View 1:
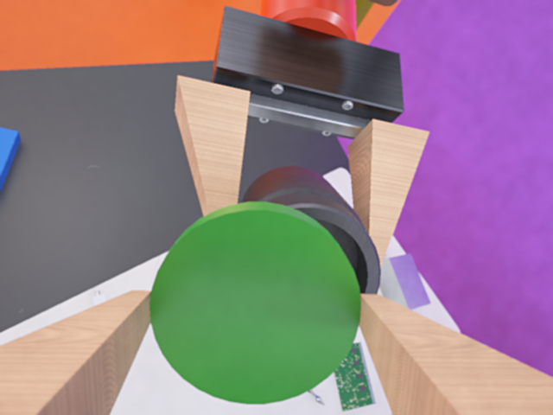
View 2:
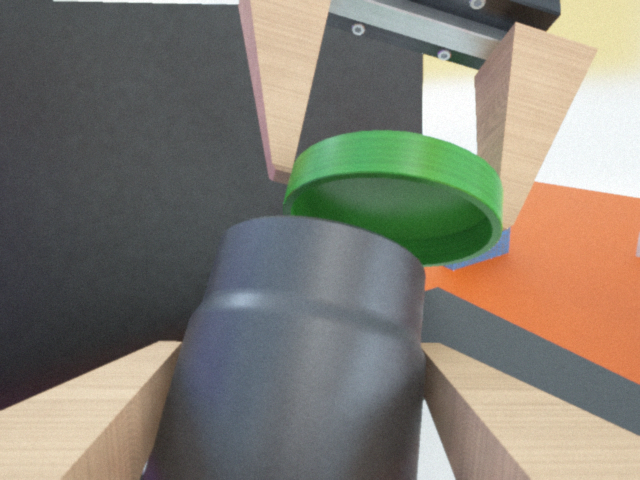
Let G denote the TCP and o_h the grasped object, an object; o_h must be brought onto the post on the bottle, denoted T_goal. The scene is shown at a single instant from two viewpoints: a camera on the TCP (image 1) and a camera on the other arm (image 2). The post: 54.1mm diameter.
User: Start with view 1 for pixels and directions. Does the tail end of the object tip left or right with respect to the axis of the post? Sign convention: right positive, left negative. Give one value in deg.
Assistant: 1

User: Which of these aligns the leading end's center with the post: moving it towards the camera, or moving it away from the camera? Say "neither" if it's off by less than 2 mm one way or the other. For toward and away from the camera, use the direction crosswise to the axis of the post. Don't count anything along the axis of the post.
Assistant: away

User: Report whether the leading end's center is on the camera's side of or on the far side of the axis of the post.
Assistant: camera's side

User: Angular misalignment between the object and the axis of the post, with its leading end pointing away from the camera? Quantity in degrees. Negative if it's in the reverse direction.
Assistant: 2

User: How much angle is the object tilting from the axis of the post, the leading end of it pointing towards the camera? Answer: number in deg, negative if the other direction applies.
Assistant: -2

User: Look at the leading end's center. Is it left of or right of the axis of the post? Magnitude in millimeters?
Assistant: left, 16.4 mm

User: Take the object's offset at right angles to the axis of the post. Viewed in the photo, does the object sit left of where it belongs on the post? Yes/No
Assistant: Yes

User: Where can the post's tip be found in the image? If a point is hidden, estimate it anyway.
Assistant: (305, 279)

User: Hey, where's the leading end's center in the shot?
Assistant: (256, 295)

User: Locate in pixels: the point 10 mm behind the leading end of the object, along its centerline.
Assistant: (256, 310)

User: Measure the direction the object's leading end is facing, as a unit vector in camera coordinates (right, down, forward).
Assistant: [-0.03, -0.22, 0.98]

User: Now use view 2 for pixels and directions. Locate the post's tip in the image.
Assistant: (322, 262)

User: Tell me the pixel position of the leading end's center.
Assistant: (387, 229)

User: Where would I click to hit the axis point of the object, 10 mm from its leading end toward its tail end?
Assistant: (391, 198)

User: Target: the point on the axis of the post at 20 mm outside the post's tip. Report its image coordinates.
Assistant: (334, 197)

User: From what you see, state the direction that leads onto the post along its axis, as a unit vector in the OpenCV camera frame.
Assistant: [-0.17, 0.90, -0.40]

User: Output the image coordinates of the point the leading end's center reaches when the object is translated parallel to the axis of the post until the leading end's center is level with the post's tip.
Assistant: (381, 276)

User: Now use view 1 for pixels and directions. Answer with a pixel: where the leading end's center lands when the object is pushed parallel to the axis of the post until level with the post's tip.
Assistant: (257, 277)

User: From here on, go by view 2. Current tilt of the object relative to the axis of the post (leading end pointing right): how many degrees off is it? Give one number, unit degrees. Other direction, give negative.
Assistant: 0
